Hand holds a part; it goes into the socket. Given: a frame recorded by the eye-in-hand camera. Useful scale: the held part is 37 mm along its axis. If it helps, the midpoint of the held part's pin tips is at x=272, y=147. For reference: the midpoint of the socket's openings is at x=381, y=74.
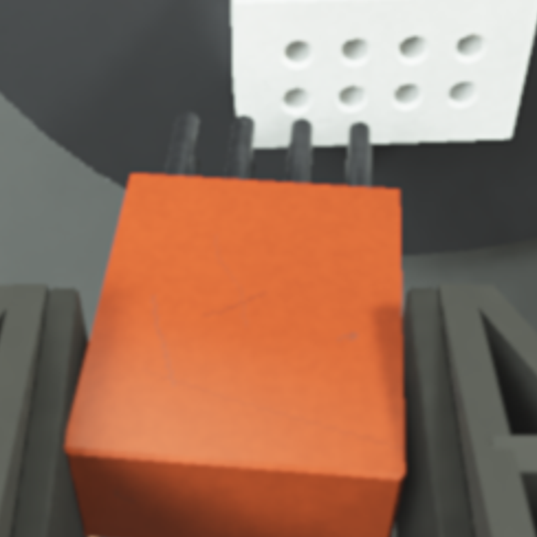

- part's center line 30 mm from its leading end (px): x=242, y=424
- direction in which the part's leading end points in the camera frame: [0.09, -0.72, 0.69]
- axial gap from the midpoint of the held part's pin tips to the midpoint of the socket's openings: 3.8 mm
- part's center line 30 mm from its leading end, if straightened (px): x=301, y=422
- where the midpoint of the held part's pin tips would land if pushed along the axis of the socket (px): x=270, y=120
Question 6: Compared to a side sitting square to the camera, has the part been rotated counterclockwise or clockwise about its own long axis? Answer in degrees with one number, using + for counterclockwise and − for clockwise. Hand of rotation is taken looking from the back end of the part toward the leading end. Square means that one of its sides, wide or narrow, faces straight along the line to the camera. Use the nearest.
4
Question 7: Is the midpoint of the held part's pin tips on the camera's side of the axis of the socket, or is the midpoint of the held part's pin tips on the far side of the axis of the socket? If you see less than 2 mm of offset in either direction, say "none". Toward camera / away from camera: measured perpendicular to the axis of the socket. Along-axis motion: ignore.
far side
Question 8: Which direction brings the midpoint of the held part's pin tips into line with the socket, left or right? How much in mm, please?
right, 10.7 mm
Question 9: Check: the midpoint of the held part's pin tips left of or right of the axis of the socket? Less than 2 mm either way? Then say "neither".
left
